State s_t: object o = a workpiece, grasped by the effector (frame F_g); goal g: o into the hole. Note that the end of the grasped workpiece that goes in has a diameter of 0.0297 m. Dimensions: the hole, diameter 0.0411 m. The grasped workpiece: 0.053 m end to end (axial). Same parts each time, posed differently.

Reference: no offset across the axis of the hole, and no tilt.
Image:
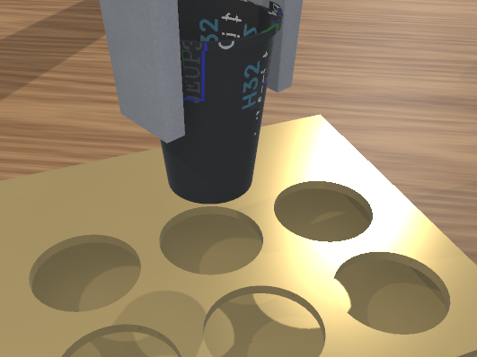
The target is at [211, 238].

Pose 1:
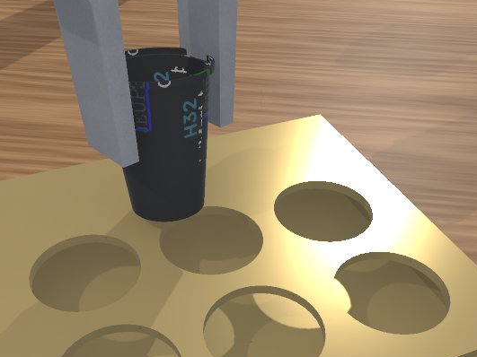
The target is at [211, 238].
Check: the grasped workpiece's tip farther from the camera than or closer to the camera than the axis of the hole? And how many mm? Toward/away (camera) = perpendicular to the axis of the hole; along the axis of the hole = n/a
farther, 18.8 mm
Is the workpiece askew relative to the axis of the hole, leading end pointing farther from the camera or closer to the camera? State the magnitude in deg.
closer, 8 deg
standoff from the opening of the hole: 4.0 mm

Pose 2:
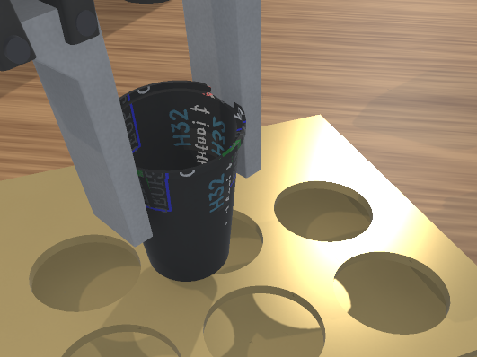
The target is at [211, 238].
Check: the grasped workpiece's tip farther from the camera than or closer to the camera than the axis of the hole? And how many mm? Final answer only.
closer, 14.1 mm
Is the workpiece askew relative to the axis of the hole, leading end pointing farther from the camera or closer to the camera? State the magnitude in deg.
farther, 7 deg
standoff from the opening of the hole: 7.1 mm

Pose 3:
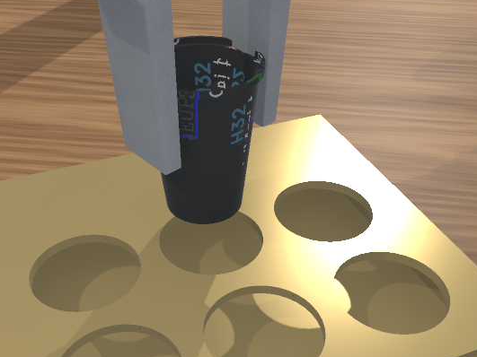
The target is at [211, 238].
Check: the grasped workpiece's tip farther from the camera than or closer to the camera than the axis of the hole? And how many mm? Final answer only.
farther, 12.1 mm
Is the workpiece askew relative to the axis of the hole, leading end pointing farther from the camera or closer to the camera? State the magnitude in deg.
0 deg
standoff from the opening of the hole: 9.3 mm

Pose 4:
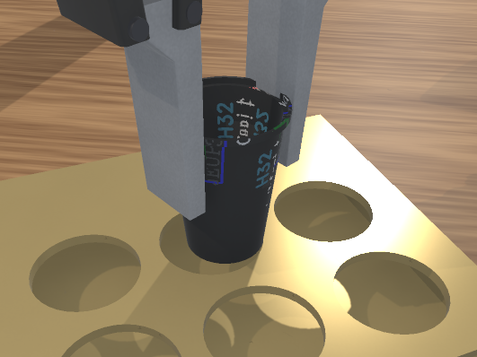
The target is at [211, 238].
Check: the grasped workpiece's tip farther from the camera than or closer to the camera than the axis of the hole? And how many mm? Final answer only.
closer, 1.6 mm
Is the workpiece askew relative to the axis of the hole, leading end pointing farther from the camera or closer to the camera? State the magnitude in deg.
0 deg
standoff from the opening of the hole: 1.7 mm

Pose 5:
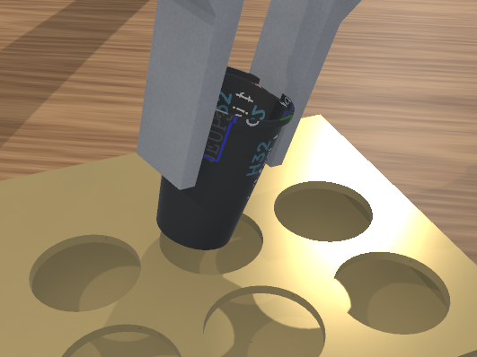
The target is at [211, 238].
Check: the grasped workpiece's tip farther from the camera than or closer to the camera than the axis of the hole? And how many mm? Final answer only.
farther, 1.1 mm
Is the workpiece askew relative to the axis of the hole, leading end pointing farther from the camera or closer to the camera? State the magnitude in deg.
closer, 5 deg
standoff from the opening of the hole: 5.6 mm

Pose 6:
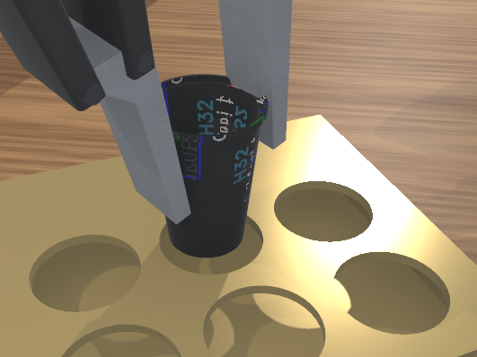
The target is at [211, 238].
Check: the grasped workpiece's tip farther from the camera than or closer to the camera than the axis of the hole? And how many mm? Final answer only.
farther, 3.2 mm
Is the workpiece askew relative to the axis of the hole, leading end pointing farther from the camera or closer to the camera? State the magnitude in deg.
0 deg
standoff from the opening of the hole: 0.2 mm

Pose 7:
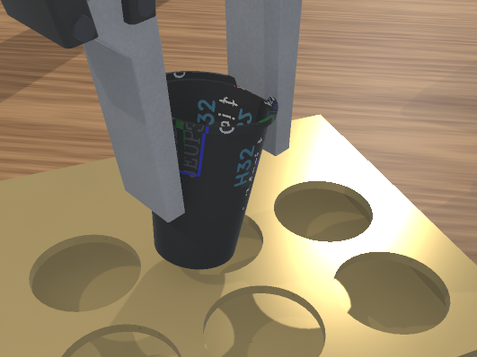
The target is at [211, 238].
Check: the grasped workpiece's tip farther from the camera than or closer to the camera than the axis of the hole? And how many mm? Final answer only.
closer, 12.5 mm
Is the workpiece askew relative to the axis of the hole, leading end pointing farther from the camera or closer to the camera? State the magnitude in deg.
closer, 5 deg
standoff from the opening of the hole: 8.3 mm
